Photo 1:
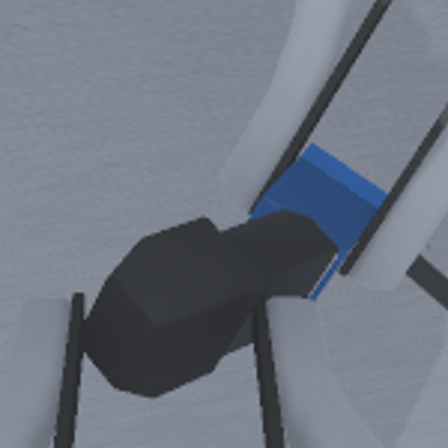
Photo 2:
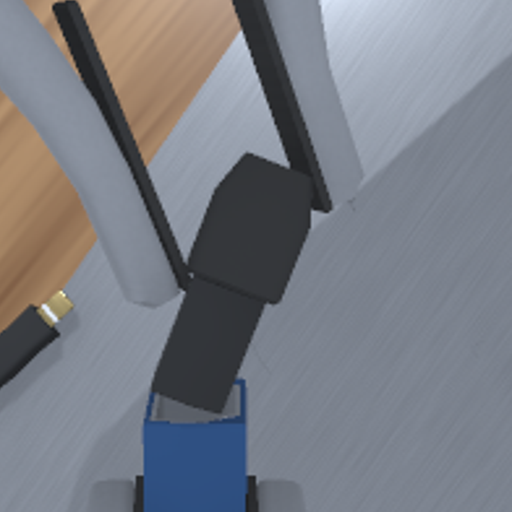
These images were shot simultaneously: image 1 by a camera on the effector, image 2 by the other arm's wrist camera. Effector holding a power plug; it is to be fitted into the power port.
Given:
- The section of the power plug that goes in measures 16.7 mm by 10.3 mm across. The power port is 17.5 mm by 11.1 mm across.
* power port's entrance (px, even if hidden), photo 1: (269, 277)
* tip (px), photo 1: (290, 262)
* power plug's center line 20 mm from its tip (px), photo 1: (190, 302)
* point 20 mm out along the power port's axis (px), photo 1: (221, 338)
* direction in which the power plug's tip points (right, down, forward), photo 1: [0.71, -0.25, 0.66]
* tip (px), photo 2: (186, 393)
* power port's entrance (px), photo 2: (197, 399)
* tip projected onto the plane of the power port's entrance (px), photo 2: (186, 412)
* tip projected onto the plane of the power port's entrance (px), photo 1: (296, 255)
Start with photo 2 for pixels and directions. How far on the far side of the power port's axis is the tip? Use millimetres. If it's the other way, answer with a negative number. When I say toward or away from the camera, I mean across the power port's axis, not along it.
-6
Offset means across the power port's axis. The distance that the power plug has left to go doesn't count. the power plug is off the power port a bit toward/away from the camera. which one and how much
toward, 6 mm
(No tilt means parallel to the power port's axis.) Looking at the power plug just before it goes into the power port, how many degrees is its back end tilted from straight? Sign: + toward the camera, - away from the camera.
-8°
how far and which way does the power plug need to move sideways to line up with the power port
2 mm right
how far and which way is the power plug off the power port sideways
2 mm left
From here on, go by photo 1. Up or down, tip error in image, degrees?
Down 2°
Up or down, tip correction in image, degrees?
Up 2°
